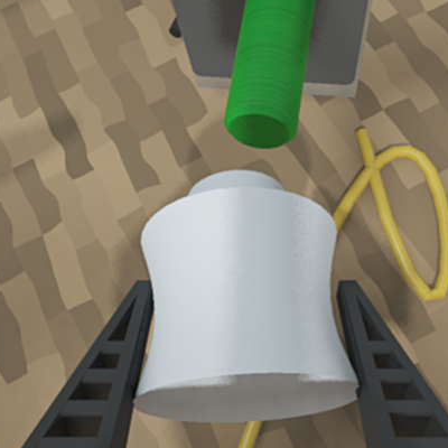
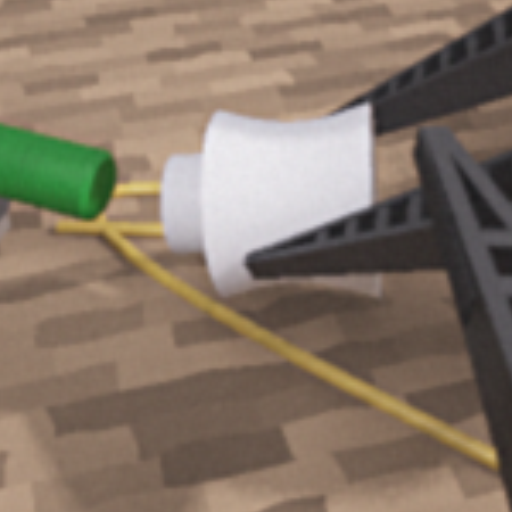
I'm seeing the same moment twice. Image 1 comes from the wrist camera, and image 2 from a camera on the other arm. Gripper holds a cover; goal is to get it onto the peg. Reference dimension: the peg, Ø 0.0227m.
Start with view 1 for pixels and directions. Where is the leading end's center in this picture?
(237, 201)
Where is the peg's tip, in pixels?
(259, 132)
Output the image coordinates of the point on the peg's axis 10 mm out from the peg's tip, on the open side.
(254, 161)
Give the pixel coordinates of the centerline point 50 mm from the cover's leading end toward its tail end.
(246, 376)
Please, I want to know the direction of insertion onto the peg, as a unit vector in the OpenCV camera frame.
[0.15, -0.95, 0.28]
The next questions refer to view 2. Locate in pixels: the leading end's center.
(175, 204)
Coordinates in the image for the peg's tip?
(103, 187)
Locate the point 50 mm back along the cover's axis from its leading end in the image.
(352, 199)
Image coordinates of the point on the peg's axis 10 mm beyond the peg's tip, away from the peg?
(133, 195)
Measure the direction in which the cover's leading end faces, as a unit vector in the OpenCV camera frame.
[-0.97, 0.05, 0.25]
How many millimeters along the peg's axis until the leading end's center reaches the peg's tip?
25.0 mm
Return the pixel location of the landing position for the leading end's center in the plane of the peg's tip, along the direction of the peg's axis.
(98, 183)
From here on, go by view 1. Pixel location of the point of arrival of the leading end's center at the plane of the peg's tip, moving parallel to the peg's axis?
(250, 124)
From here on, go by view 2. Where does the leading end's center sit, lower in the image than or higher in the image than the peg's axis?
Higher
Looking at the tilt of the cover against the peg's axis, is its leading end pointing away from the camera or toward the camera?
Toward
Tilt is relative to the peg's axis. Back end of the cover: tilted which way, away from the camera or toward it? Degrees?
Away from the camera, 2°
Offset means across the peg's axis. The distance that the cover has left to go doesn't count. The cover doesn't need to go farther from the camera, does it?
Yes, it does.
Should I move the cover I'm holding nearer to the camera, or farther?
I should move it farther.
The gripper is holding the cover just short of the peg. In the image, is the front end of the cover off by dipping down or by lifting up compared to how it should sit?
down
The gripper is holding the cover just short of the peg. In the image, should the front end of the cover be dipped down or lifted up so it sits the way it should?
up
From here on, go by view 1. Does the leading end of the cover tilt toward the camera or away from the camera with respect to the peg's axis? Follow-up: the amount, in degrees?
Away, 12°
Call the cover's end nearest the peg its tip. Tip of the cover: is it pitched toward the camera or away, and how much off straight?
Away, 12°
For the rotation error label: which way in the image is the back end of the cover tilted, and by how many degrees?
Right, 11°
